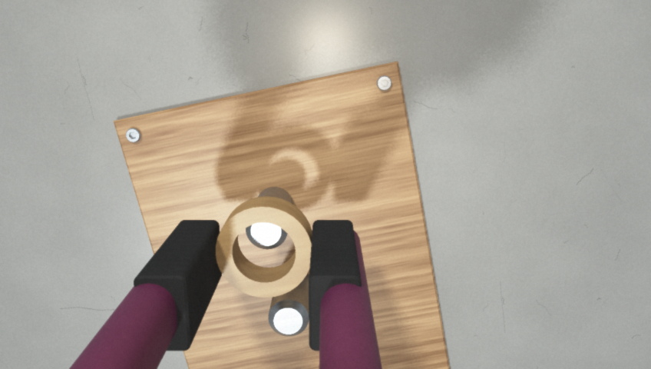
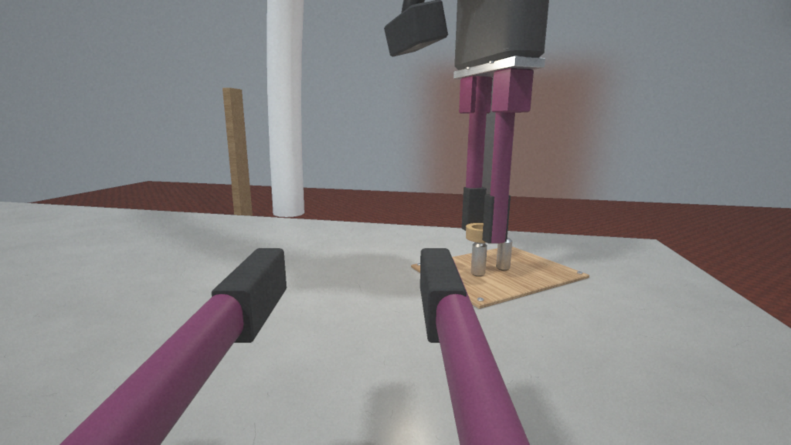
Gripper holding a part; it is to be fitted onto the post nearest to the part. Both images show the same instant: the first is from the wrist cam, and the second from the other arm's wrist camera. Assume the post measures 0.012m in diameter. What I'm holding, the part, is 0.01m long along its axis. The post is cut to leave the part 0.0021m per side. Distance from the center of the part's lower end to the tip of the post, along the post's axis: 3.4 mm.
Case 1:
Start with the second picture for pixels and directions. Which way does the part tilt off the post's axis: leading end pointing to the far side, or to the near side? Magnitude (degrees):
0°
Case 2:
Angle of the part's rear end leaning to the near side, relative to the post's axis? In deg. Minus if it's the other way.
0
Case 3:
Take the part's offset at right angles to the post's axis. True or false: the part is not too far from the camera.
False
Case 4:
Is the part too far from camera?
Yes
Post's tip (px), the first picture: x=266, y=231
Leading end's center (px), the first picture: x=267, y=239
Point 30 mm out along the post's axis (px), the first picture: x=251, y=276
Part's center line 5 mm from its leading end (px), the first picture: x=265, y=246
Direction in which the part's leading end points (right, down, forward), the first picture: [0.00, -0.25, 0.97]
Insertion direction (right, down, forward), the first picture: [0.00, -0.25, 0.97]
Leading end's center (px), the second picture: x=480, y=238
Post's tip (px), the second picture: x=479, y=242
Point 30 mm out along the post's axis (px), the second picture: x=482, y=207
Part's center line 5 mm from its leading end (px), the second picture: x=481, y=232
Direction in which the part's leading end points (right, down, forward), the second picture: [-0.01, 0.97, 0.25]
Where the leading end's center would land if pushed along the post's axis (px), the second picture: x=480, y=242
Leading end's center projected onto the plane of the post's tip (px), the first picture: x=269, y=235
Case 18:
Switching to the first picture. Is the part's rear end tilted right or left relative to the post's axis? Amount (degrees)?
0°
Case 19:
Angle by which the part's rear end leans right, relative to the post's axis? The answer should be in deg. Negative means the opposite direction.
0
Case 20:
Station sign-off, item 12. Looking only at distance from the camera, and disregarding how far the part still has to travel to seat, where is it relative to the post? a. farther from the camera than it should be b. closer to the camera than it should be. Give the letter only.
a
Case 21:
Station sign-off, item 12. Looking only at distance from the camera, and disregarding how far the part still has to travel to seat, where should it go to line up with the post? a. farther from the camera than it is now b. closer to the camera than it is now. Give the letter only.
b
